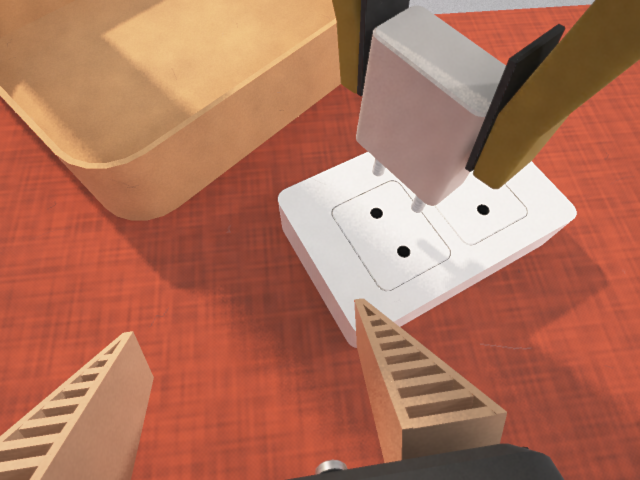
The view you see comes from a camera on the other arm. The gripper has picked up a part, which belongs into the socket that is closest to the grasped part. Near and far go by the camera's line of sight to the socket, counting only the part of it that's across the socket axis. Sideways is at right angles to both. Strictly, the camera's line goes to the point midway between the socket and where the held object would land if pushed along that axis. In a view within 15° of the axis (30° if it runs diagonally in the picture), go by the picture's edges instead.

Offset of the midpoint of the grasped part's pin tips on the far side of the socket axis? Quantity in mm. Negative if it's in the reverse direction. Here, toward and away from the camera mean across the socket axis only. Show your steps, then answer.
Tip at [396, 189], socket at [389, 231]
Gap along the axis ≈ 19.8 mm
Pushed straight in, it lands at [387, 218]
Its miss has a component of 12.2 px to the far side
Scale that way ≈ 2.23 px/mm
Offset = 12.2 / 2.23 = 5.5 mm
Final answer: 5.5
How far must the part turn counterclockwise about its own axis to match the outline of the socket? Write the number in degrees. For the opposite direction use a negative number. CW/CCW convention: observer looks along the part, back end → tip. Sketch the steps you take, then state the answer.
Across its tip, its midline runs from [373, 168] to [421, 212]
Matched to the socket, that would run from [378, 165] to [415, 215]
So it's rolled about 12° counterclockwise
Final answer: -12
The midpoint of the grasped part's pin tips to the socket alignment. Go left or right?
Right
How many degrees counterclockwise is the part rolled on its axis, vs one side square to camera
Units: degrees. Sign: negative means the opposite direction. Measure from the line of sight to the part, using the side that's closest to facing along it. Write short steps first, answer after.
Across its tip, its midline runs from [373, 168] to [421, 212]
Square to the camera, that would run from [365, 178] to [429, 200]
So it's rolled about 27° clockwise
Final answer: -27
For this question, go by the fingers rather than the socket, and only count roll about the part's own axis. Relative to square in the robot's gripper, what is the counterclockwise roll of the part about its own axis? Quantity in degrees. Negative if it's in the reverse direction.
0
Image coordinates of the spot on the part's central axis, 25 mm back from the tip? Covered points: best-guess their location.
[414, 142]
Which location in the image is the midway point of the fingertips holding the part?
[428, 117]
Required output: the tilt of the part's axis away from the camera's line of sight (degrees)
35
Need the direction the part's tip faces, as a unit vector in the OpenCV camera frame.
[-0.03, 0.41, 0.91]
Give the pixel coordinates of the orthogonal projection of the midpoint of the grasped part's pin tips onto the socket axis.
[400, 204]
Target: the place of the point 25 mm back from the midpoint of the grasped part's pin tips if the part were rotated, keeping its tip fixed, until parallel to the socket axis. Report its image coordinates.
[413, 141]
